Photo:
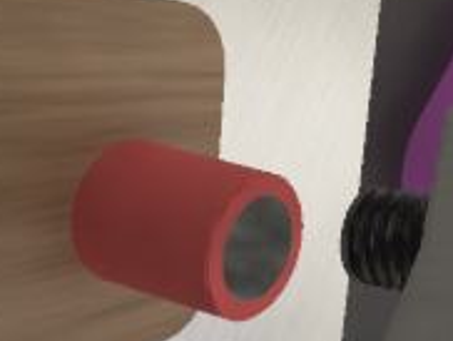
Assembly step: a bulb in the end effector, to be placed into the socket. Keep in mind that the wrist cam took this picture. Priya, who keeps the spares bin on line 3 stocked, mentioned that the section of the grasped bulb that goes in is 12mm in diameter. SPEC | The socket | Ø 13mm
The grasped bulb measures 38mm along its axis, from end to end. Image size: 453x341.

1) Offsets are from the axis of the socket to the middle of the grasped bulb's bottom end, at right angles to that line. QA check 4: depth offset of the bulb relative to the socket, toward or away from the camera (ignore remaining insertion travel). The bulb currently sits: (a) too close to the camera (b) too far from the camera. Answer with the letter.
b
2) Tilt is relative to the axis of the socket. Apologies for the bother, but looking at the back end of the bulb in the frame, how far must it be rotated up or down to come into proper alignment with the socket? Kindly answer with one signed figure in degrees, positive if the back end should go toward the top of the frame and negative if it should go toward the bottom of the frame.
-4°
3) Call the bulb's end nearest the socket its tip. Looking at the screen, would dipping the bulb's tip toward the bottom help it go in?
No
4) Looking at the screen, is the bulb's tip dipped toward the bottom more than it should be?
Yes
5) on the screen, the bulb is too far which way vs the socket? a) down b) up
b
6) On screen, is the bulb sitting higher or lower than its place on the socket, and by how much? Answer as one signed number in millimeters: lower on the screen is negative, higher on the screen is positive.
+5.1 mm
